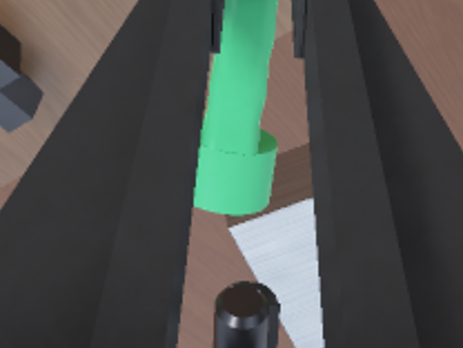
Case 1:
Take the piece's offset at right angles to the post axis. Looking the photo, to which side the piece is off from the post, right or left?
Left
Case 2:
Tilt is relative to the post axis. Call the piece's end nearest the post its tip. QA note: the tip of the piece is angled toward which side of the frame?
Left
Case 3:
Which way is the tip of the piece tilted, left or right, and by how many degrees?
Left, 6 degrees
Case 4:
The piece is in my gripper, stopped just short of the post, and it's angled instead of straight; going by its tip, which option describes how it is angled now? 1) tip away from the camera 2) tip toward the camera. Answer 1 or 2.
2
